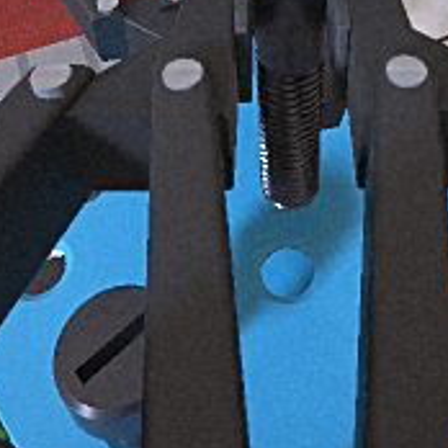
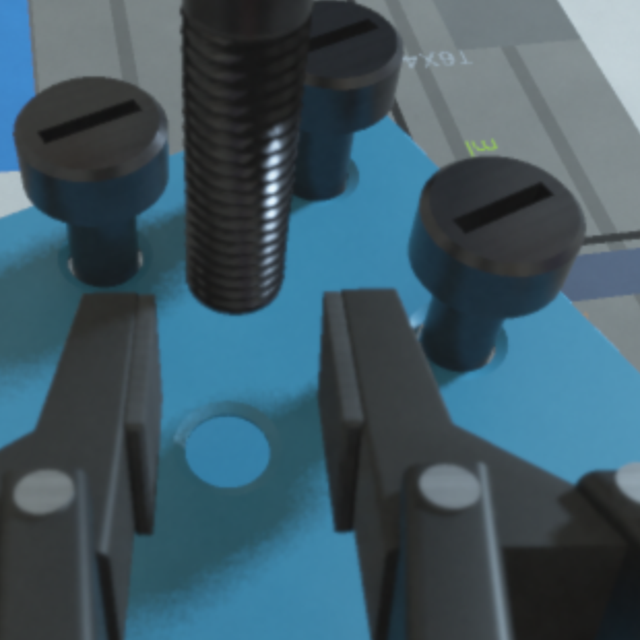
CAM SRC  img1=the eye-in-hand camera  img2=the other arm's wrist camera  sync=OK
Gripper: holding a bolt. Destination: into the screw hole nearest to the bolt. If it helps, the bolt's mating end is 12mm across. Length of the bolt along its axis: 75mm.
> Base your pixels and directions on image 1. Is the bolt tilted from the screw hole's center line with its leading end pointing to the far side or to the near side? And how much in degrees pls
0 degrees
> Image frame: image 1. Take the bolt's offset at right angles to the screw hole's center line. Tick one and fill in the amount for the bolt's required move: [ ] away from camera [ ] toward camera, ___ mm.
Away from camera, 1.8 mm
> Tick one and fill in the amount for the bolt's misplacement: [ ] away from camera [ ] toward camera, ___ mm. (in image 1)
Toward camera, 1.8 mm
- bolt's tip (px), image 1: [290, 185]
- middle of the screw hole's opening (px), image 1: [287, 269]
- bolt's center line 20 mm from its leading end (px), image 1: [290, 121]
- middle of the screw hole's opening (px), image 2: [227, 446]
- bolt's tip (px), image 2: [234, 279]
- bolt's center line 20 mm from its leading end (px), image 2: [240, 154]
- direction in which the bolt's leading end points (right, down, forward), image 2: [-0.01, 0.60, 0.80]
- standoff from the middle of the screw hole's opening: 36.2 mm
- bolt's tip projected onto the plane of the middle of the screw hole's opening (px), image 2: [226, 435]
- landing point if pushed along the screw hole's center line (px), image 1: [290, 277]
